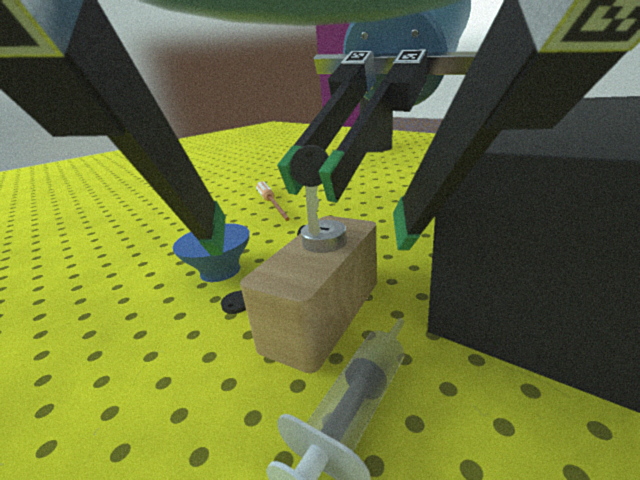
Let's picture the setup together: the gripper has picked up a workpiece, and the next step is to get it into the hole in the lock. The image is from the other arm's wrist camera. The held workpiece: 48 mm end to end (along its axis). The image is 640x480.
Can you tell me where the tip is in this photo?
(315, 235)

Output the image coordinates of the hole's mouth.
(323, 228)

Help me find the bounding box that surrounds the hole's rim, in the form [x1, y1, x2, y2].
[316, 226, 330, 230]

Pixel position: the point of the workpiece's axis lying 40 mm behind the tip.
(310, 162)

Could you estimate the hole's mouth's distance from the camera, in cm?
19.1 cm

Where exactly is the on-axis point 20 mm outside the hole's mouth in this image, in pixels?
(320, 195)

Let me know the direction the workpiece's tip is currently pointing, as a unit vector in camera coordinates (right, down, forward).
[0.06, 0.90, 0.44]

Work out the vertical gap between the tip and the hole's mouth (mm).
0 mm

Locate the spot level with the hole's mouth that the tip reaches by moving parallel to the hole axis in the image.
(315, 235)

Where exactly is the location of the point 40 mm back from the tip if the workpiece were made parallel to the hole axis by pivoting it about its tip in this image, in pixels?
(307, 163)

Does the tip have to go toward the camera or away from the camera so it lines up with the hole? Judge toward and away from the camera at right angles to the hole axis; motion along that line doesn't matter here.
Away

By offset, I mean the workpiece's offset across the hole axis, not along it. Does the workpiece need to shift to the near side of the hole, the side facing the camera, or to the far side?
far

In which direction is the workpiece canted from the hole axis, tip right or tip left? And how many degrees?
Left, 2.1°

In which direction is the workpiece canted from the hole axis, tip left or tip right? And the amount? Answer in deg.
Left, 2.1°

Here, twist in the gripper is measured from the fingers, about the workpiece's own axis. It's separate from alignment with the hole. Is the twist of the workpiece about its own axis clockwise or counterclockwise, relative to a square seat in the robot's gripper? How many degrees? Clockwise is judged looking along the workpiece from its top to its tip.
Can't tell exactly from this view: probably between 11.0° counterclockwise and 48.0° counterclockwise. I'd look again from closer, or from another side.

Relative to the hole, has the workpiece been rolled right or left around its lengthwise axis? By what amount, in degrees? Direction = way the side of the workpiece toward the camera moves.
Unclear from this view: probably between 11.0° right and 48.0° right. I'd look again from closer, or from another side.

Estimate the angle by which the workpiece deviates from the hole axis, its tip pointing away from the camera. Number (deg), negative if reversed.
-0.5

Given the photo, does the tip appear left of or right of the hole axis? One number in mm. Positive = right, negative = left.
-5

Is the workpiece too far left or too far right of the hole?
left
